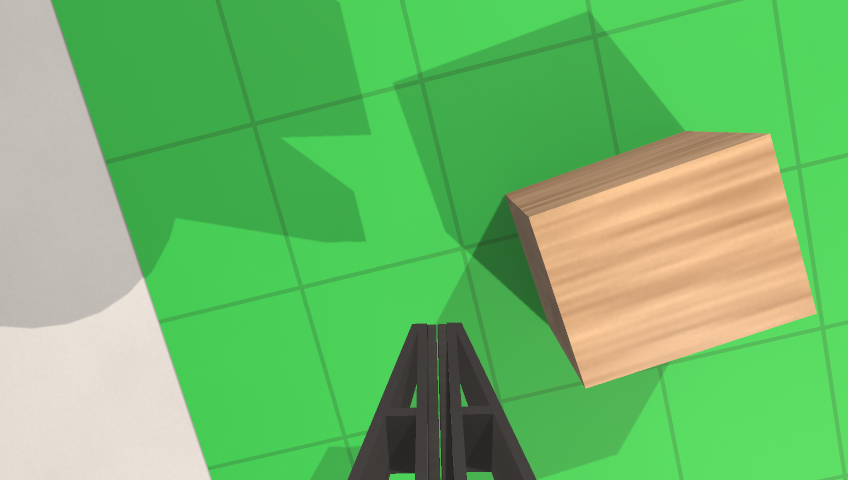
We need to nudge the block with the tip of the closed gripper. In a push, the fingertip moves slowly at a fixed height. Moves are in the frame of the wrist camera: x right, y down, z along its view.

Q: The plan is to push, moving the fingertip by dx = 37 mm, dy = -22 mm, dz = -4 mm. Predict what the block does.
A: It slides, and turns clockwise by about 15° (seen from above).

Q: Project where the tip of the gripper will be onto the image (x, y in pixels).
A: (643, 223)

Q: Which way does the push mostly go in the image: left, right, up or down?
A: right

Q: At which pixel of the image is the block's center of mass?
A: (640, 246)

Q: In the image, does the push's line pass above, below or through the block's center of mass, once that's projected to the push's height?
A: Above it

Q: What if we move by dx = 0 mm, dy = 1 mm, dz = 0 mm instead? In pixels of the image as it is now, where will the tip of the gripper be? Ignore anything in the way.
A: (437, 347)

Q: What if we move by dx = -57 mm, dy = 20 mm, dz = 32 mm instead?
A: (190, 405)

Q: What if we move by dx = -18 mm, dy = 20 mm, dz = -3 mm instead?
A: (338, 454)

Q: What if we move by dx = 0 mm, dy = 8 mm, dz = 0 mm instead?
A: (437, 385)
